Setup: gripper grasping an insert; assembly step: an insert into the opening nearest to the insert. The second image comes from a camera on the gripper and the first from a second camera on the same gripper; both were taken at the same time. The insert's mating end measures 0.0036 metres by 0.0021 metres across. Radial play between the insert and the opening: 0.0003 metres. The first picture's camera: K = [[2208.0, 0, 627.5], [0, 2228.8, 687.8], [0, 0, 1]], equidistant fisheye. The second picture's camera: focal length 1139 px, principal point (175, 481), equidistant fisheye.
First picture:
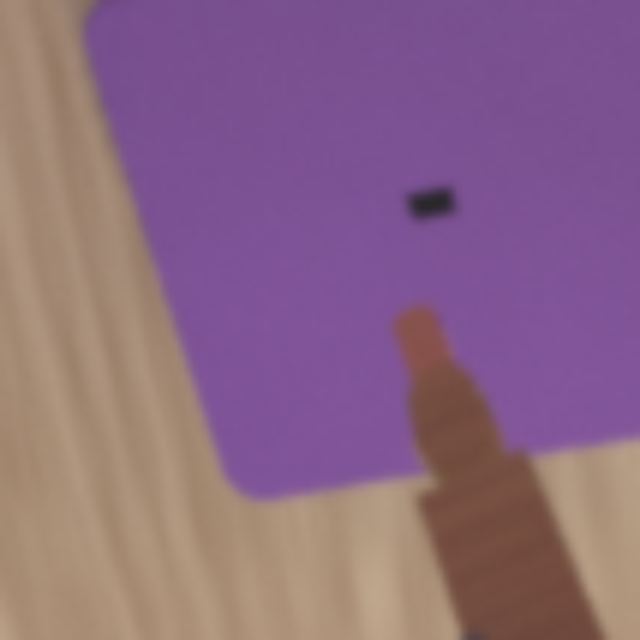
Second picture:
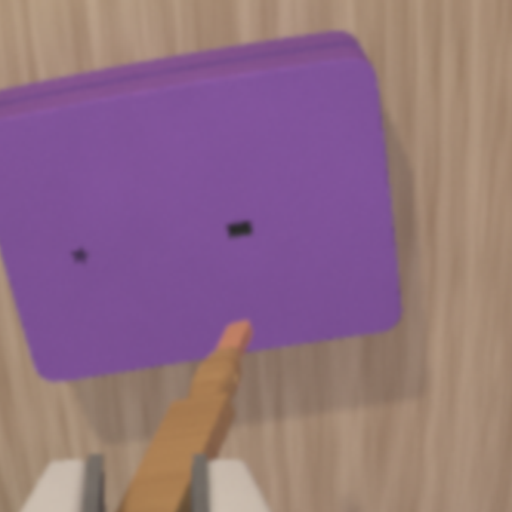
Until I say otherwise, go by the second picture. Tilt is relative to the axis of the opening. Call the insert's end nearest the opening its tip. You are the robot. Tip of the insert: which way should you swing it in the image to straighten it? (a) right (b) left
b
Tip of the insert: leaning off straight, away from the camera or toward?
Away
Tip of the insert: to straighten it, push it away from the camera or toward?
Toward
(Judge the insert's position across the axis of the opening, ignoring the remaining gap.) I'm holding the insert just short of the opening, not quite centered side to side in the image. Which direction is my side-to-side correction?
Rightward.
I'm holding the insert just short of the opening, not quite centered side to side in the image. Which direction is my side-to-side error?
Leftward.
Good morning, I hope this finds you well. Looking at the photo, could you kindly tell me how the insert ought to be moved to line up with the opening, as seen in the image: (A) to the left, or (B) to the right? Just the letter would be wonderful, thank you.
B
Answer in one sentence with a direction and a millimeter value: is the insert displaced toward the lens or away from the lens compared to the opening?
It is displaced 3 mm away from the lens.
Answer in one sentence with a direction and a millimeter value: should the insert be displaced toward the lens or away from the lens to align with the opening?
It should be displaced 3 mm toward the lens.
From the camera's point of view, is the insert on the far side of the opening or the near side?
The far side
